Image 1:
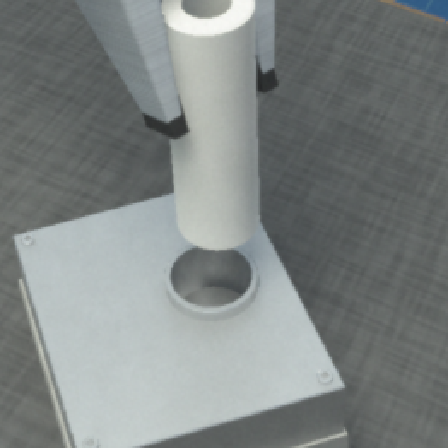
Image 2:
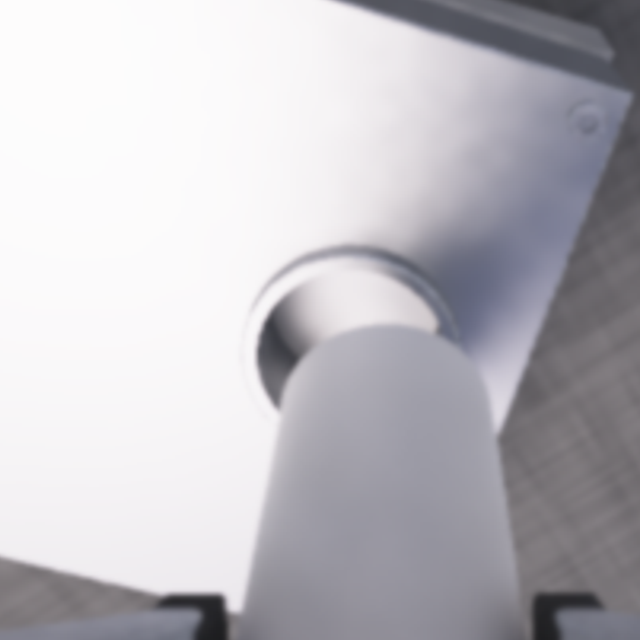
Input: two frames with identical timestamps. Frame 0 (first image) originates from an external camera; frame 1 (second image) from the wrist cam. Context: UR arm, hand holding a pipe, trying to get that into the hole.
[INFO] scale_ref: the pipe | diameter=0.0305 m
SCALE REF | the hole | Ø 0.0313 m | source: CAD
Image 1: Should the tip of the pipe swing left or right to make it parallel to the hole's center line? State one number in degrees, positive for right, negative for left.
0
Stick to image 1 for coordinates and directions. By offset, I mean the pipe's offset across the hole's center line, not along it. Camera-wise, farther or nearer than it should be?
Farther
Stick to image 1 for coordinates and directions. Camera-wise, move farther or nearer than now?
Nearer
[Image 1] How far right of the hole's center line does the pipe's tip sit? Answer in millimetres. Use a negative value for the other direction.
4
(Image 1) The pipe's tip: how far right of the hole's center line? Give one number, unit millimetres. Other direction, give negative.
4
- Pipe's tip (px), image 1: (218, 219)
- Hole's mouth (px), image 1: (211, 275)
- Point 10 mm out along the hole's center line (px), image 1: (210, 257)
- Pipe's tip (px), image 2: (386, 421)
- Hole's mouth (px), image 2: (350, 360)
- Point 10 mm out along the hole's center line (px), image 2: (348, 388)
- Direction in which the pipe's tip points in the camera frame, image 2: [0.00, -0.49, 0.87]
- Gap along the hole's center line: 25 mm
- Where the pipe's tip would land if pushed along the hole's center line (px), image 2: (388, 348)
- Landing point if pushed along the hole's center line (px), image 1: (220, 264)
